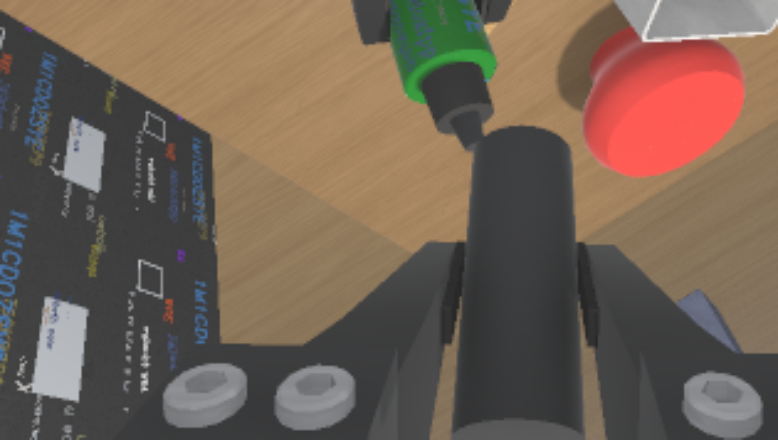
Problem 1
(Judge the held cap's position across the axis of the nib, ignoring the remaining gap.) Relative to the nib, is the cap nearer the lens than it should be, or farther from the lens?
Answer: Nearer

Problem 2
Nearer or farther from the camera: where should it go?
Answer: farther

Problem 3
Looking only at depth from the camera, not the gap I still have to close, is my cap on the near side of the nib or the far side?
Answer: It's on the near side.

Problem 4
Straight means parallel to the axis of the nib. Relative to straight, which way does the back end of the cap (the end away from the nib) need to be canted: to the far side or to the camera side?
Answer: Far side

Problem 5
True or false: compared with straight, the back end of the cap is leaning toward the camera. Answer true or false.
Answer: true

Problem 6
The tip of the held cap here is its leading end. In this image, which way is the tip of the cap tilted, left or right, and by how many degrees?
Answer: Right, 18 degrees

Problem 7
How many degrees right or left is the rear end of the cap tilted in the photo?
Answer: 18° left.

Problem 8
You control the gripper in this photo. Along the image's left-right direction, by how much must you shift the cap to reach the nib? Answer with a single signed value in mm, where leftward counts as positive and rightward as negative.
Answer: +8.7 mm
